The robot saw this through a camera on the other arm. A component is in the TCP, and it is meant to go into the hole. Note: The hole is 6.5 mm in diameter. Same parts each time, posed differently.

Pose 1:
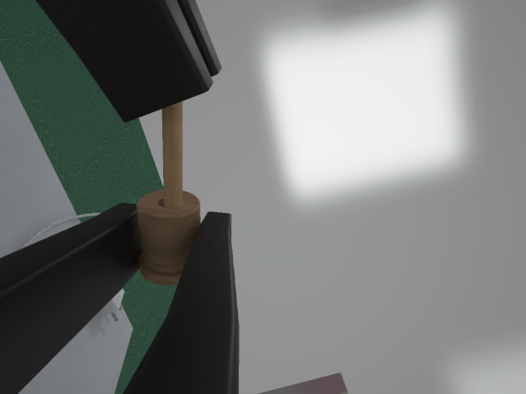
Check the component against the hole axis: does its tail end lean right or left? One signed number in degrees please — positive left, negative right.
-3

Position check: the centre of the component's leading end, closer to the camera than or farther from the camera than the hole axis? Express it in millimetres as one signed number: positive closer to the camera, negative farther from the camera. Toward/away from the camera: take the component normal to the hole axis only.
11.1

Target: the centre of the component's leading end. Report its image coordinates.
[173, 206]

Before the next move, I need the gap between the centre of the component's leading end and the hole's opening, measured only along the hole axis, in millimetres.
4.6

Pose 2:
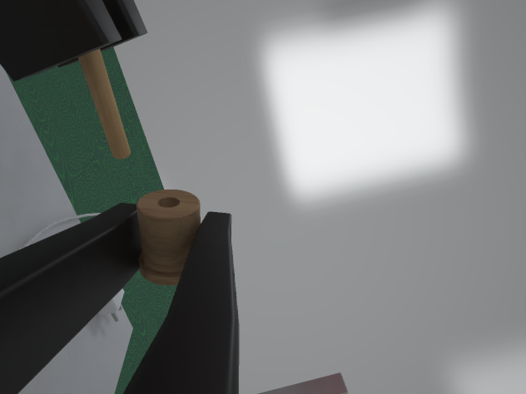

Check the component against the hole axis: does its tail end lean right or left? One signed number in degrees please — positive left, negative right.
6

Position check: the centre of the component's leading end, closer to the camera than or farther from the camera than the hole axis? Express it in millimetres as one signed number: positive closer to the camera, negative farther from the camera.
-4.2

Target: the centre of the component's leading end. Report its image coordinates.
[121, 154]

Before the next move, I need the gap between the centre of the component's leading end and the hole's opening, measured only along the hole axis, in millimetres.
14.0

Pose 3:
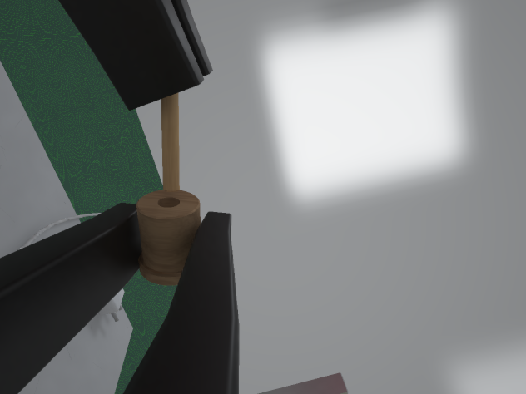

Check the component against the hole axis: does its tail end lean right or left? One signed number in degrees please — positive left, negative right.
-3

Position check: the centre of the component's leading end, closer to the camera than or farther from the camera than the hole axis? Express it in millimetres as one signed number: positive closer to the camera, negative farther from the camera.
-2.9

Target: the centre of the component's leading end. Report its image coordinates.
[171, 190]

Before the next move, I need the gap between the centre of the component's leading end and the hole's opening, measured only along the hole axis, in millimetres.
2.3

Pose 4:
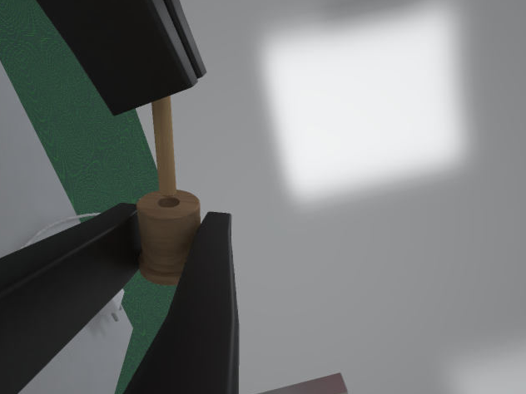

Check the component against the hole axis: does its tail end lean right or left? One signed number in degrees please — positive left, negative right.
0

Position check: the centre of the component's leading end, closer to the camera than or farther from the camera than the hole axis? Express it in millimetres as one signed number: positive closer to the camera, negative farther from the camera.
0.0

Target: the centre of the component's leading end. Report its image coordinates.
[168, 193]

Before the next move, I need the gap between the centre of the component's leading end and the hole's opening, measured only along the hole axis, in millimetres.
2.9

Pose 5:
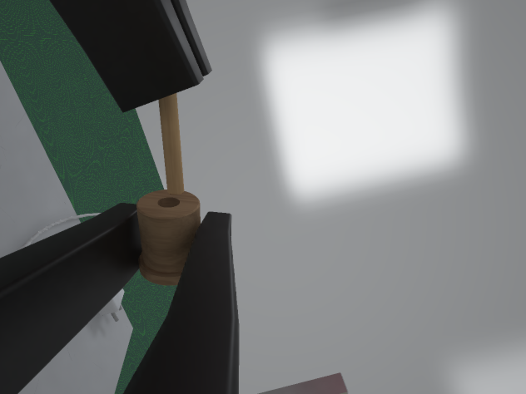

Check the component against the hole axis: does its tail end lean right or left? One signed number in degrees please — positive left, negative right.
1

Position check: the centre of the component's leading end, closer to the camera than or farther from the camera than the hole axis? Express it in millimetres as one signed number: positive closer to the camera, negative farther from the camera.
-0.4

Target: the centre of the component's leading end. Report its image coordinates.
[176, 192]

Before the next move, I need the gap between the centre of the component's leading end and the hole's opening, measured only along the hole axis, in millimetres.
2.9

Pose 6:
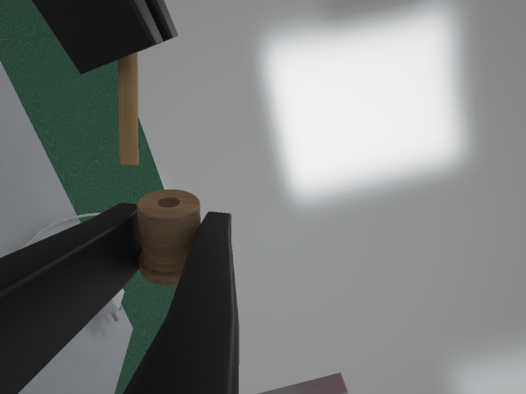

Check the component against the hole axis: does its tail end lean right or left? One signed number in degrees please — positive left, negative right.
-6

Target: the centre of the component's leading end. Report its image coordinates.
[129, 165]

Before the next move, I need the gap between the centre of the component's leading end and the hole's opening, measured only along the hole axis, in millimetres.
11.5

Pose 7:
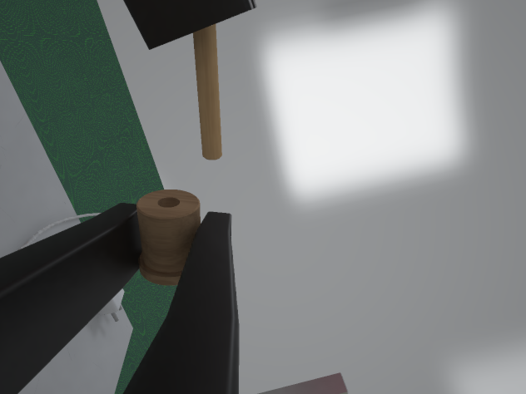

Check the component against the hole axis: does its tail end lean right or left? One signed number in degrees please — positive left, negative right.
3

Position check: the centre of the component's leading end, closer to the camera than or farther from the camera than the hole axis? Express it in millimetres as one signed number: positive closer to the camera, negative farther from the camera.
13.2

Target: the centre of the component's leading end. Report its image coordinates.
[212, 157]

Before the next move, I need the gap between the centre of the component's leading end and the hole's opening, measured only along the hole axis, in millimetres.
19.6

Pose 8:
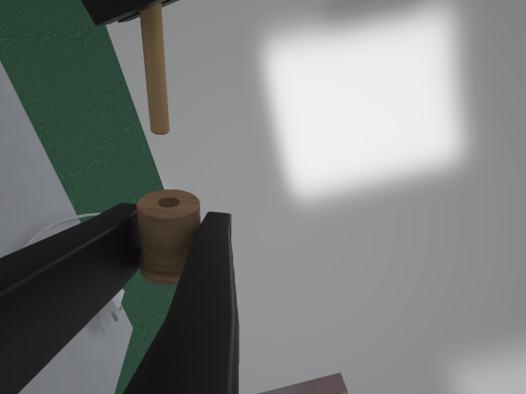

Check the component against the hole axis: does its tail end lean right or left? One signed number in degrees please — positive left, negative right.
0

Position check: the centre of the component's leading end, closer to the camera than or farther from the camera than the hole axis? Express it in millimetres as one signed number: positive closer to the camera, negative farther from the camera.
1.3

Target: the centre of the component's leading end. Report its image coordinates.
[160, 132]

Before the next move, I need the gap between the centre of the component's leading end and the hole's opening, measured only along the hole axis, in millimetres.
21.8
